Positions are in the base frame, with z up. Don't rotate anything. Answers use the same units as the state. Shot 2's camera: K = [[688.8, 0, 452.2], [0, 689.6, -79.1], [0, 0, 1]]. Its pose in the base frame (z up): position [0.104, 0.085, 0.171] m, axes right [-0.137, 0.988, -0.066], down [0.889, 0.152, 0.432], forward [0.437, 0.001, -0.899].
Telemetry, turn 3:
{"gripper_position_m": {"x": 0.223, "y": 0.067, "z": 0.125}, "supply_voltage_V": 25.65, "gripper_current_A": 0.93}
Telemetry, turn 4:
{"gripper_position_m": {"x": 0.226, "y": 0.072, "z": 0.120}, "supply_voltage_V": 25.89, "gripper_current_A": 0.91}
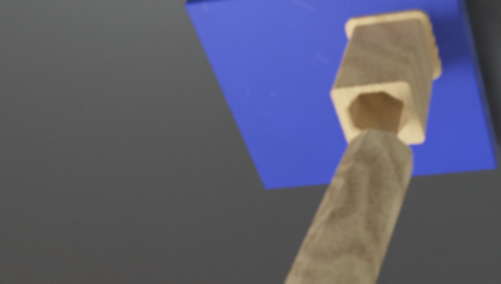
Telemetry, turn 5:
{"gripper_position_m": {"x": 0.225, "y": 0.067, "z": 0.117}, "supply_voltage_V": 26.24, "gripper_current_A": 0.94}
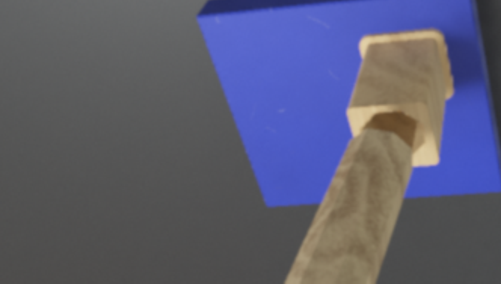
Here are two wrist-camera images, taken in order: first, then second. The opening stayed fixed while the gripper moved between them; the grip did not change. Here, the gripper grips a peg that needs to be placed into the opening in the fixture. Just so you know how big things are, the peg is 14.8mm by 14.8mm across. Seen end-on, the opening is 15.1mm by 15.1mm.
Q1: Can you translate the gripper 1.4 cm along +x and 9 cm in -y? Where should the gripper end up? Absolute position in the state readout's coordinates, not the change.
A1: {"x": 0.239, "y": -0.023, "z": 0.117}

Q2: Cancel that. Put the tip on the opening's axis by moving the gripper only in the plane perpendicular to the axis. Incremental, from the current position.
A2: {"x": 0.006, "y": 0.001, "z": 0.000}
